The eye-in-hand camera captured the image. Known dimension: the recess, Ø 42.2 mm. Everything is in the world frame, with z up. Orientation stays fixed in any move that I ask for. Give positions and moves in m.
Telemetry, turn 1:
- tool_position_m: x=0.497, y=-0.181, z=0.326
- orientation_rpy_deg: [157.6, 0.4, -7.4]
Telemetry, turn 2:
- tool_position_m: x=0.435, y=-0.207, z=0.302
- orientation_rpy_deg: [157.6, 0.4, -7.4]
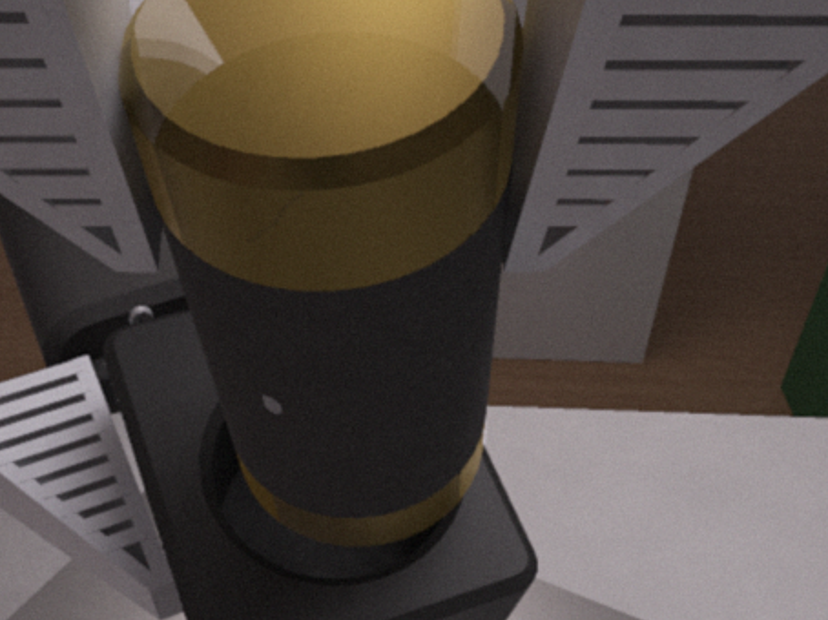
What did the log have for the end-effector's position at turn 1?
x=0.497, y=-0.181, z=0.326
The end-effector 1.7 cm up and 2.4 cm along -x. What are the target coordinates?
x=0.411, y=-0.207, z=0.319
